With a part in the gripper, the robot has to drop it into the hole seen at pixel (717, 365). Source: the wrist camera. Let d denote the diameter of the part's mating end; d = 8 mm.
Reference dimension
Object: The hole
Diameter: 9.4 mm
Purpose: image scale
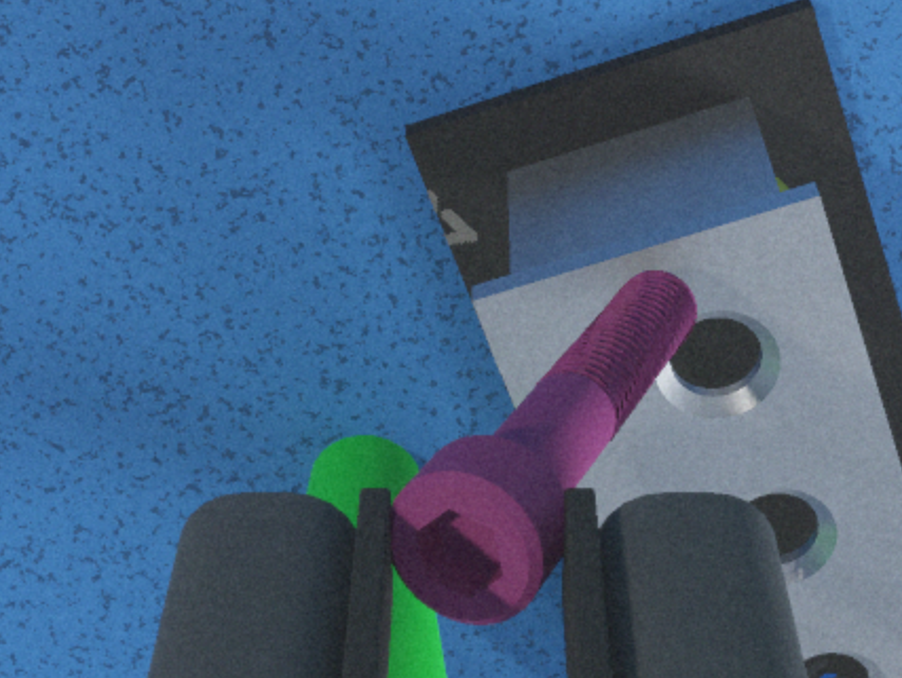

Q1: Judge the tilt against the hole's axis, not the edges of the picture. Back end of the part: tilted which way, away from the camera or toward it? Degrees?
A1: Toward the camera, 13°

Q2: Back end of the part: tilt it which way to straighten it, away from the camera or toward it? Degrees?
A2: Away from the camera, 13°

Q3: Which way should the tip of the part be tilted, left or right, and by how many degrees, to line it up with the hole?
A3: Left, 19 degrees

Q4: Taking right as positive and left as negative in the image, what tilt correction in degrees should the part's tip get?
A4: -19°

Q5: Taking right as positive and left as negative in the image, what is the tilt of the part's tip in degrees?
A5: 19°

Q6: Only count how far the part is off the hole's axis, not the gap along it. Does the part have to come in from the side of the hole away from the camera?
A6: No

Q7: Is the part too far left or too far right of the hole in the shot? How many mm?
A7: Left, 4.5 mm

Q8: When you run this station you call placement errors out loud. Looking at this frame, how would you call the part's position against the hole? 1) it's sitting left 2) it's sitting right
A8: 1

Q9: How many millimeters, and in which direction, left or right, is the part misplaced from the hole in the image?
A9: 4.5 mm, left
